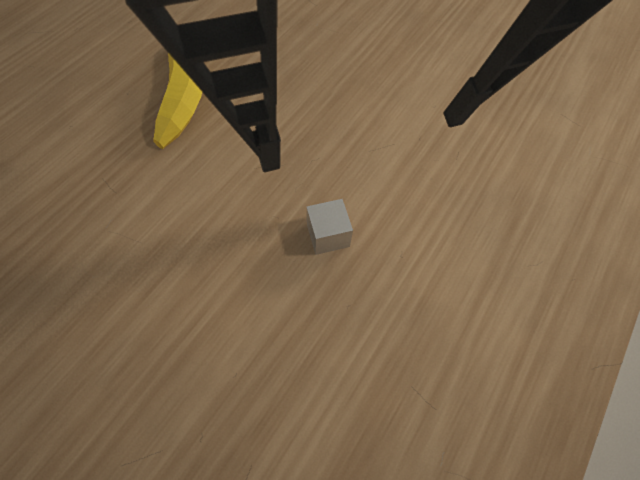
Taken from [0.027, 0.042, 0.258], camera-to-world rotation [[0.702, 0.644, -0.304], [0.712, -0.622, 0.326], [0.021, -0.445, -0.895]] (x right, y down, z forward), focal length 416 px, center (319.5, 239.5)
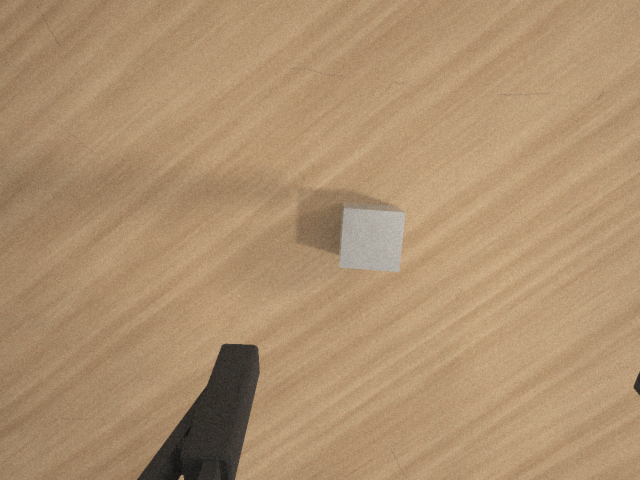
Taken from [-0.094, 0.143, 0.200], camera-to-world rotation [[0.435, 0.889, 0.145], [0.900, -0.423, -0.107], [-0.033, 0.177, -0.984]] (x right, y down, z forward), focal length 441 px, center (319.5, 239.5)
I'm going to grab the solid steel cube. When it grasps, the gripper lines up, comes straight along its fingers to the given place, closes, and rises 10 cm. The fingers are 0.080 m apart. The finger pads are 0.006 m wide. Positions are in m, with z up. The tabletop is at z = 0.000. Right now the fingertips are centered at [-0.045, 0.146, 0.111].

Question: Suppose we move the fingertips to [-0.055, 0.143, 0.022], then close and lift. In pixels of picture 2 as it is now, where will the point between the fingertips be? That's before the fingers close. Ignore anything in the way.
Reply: [375, 246]

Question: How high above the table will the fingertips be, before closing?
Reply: 0.022 m

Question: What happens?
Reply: It's held firmly, and lifts cleanly.
